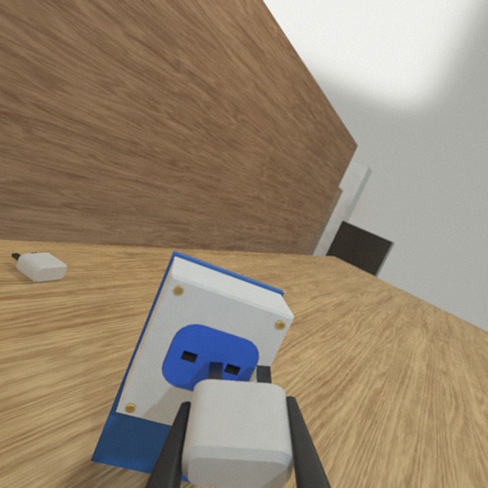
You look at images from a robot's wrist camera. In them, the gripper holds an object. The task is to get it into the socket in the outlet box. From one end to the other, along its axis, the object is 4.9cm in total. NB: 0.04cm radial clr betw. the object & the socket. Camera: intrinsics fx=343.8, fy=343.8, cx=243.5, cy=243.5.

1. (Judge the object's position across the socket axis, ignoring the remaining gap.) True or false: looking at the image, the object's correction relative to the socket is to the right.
False

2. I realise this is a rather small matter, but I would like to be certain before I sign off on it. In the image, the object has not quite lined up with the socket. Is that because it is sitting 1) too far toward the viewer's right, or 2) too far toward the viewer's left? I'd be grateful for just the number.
1

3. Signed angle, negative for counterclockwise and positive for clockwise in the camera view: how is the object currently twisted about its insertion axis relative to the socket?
-19°

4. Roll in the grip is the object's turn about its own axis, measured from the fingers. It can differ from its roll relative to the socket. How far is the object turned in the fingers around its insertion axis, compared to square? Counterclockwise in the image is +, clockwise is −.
-10°

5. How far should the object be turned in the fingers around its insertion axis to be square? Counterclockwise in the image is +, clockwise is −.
10°

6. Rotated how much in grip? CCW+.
-10°

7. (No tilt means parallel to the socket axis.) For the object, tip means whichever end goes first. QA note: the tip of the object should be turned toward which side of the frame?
Left

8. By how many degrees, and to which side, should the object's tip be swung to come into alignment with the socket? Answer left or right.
9 degrees, left

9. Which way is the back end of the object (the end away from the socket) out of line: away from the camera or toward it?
Away from the camera

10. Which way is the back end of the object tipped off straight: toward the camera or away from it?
The back end is tipped away from the camera.
